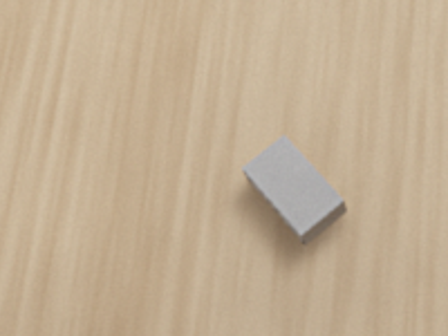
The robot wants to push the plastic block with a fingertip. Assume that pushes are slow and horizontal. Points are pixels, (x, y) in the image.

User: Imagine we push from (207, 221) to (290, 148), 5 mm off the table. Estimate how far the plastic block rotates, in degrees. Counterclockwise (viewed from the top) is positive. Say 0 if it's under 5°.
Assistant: -62
